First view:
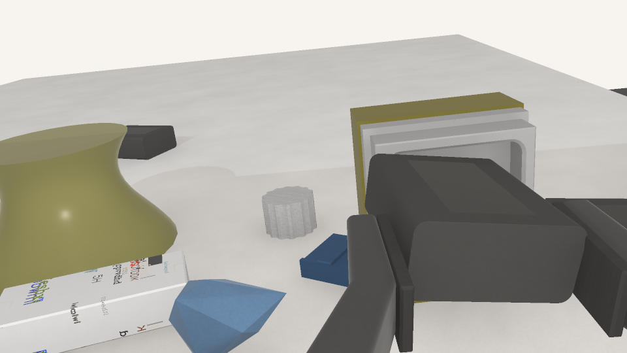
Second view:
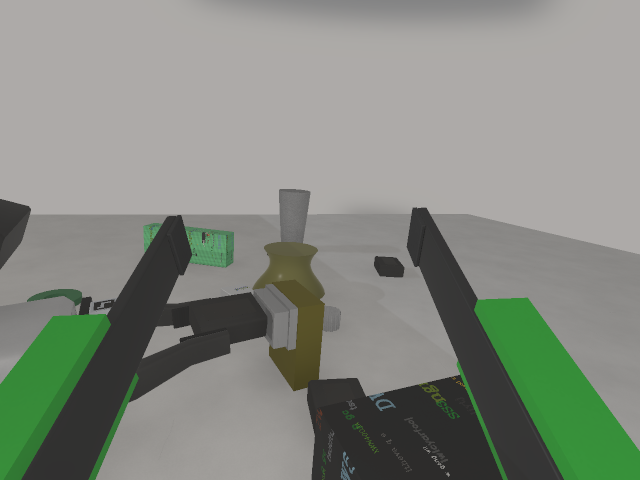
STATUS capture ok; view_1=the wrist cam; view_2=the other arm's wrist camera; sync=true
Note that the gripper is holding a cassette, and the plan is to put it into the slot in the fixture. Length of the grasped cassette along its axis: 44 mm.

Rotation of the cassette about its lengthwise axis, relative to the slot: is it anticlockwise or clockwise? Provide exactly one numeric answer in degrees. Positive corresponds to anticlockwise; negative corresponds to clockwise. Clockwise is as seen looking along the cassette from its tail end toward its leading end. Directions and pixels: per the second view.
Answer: -10
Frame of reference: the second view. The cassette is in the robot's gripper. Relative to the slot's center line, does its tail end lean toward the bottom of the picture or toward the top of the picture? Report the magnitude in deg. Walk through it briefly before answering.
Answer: Leading end at [257, 313]
30 mm back along its center line: [215, 321]
If it were straight, that would be at [215, 319]
The difference has a component of 1.6 px toward the bottom of the picture
At about 1.49 px/mm, that's 1.6 / 1.49 = 1.1 mm
Its tail end leans asin(1.1 / 30) = 2° that way, so its leading end points toward the top of the picture
=> down, 2 degrees
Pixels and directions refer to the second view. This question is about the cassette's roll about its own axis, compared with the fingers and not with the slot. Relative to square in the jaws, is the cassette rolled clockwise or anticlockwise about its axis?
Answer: clockwise
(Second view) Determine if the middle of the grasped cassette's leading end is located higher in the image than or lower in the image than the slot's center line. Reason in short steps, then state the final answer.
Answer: Leading end at [257, 313], slot at [262, 317]
Gap along the axis ≈ 1.1 mm
Pushed straight in, it lands at [259, 313]
Its miss has a component of 4.9 px toward the top of the picture
Scale that way ≈ 1.42 px/mm
Offset = 4.9 / 1.42 = 3.5 mm
=> higher
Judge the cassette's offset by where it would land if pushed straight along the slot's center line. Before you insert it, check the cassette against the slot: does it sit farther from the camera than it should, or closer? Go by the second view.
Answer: Farther
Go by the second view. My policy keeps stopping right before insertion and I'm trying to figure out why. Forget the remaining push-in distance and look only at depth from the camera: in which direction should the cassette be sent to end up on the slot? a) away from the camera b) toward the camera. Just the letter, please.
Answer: b
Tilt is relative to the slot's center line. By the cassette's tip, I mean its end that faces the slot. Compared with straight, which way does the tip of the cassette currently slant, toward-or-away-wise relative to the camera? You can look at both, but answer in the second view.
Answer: Away from the camera
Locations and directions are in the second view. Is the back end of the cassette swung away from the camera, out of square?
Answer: No
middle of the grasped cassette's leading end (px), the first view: [429, 186]
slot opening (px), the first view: [456, 181]
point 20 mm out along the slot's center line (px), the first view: [481, 208]
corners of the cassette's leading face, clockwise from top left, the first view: [370, 152], [496, 158], [485, 217], [363, 212]
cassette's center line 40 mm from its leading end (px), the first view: [488, 254]
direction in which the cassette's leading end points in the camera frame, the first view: [-0.09, -0.33, 0.94]
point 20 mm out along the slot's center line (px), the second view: [234, 322]
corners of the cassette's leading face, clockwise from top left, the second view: [250, 290], [268, 317], [265, 337], [248, 309]
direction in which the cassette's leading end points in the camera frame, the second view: [0.85, -0.08, 0.52]
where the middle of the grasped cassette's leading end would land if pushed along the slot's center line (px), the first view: [428, 184]
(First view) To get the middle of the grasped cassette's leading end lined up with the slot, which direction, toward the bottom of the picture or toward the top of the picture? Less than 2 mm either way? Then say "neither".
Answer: neither
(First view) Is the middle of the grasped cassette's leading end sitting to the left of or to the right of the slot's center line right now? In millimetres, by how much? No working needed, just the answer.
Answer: left, 7.6 mm
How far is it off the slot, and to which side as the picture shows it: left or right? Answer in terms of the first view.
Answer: 7.6 mm to the left
